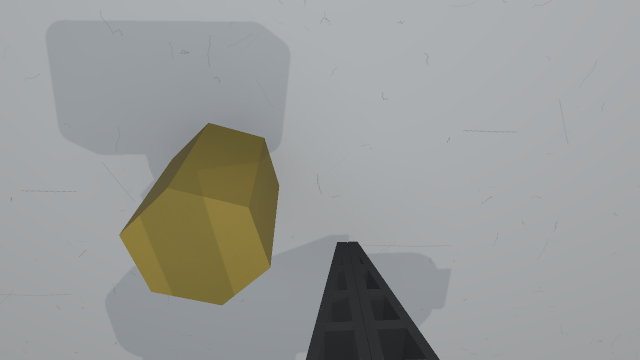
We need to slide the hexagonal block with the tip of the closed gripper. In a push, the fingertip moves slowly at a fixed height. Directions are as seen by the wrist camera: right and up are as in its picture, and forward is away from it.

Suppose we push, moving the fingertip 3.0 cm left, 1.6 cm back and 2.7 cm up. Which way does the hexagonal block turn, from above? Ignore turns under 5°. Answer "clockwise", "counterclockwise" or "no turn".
counterclockwise

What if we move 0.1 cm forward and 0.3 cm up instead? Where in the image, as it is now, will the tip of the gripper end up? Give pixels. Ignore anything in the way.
[346, 241]
